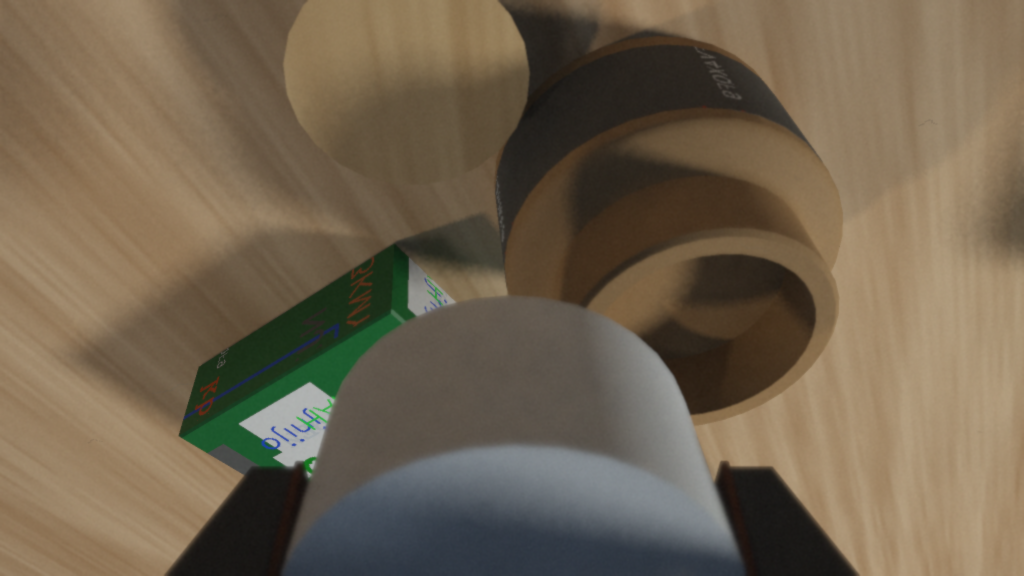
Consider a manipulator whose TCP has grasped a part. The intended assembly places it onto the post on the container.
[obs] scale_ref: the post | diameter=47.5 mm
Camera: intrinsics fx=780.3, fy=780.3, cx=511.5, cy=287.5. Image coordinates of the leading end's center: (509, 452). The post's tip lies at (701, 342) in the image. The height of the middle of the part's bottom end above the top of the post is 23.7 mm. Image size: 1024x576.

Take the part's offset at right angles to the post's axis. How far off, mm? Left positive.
33 mm
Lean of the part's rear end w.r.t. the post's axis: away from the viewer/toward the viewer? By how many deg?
Toward, 13.3°
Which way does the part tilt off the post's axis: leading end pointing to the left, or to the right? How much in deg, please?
Right, 0.4°
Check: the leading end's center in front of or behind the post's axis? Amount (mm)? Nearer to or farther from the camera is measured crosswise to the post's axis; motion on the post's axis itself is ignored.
In front, 13 mm
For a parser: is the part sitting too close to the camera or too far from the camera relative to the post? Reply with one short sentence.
It is too close to the camera.
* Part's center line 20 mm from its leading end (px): (512, 563)
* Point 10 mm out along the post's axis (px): (718, 386)
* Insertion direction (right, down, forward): [-0.09, -0.66, 0.75]
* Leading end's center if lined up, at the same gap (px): (744, 456)
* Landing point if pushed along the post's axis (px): (497, 334)
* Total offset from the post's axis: 35 mm
